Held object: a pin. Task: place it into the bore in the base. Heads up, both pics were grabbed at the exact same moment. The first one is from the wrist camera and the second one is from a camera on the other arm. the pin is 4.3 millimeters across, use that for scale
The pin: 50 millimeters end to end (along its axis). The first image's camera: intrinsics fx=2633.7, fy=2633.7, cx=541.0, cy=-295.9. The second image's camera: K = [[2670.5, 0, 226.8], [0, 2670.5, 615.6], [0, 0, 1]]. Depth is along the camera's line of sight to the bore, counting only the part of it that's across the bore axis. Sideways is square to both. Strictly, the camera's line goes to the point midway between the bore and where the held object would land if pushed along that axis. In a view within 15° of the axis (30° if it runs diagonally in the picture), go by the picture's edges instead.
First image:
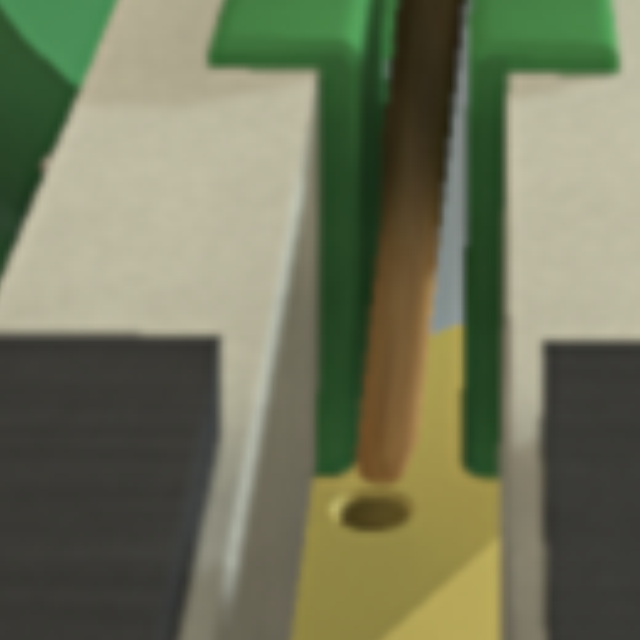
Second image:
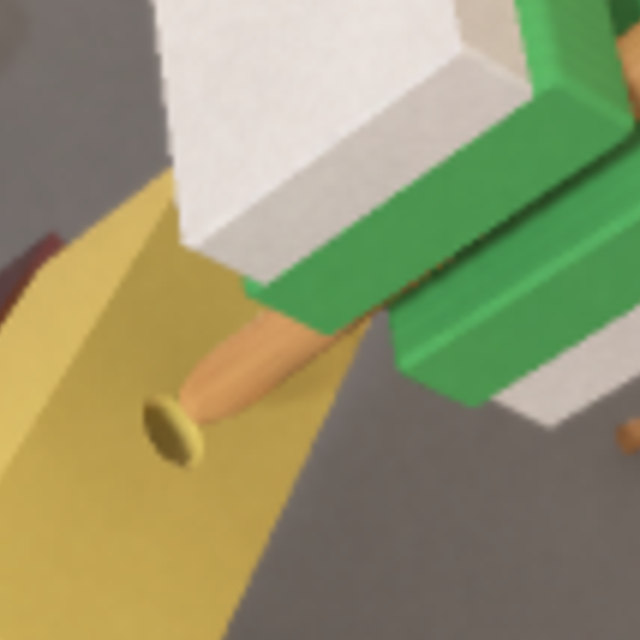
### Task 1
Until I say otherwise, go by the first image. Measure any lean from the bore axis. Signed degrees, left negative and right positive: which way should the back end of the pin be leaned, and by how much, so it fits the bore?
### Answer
-5.2°

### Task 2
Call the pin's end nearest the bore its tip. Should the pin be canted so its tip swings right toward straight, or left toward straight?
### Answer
Right

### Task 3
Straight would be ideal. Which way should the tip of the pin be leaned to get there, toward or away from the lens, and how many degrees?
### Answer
Away from the lens, 1.5°

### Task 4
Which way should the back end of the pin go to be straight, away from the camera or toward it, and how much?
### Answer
Toward the camera, 1.5 degrees.
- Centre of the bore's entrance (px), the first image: [373, 509]
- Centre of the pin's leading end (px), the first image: [380, 473]
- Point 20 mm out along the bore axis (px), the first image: [375, 216]
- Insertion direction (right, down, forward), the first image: [-0.02, 0.97, 0.23]
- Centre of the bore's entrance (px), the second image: [173, 431]
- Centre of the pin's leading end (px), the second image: [195, 405]
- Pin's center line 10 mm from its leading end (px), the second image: [295, 330]
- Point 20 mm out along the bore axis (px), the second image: [395, 281]
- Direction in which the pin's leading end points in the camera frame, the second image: [-0.63, 0.41, 0.66]
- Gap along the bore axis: 3 mm
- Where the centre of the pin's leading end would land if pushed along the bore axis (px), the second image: [167, 424]
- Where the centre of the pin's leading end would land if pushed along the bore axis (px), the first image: [380, 512]

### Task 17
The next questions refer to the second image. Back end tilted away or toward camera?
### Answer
toward
